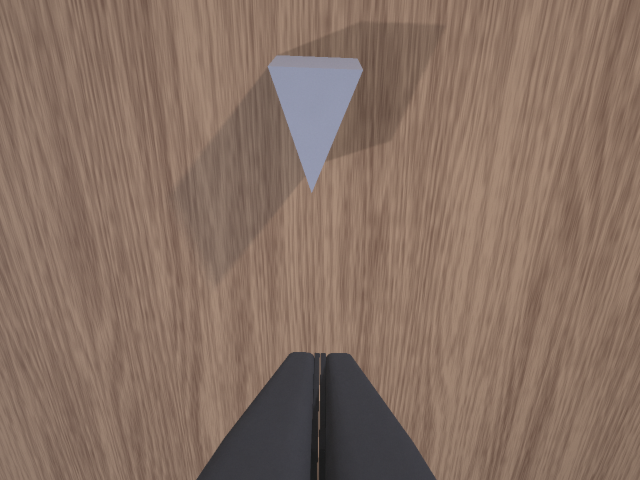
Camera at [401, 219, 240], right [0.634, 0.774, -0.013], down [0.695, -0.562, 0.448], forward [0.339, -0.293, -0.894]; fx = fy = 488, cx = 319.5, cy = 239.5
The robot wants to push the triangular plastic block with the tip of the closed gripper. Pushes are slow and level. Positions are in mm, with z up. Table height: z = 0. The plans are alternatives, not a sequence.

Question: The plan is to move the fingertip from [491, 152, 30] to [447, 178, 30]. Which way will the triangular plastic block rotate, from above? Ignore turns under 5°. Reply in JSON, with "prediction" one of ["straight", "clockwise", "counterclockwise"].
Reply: {"prediction": "clockwise"}

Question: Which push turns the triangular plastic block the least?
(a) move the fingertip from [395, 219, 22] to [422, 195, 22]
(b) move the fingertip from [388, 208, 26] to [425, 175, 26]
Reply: (a)

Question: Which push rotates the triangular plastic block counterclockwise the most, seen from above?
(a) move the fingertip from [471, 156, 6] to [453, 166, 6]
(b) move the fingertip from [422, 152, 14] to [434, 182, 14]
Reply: (b)
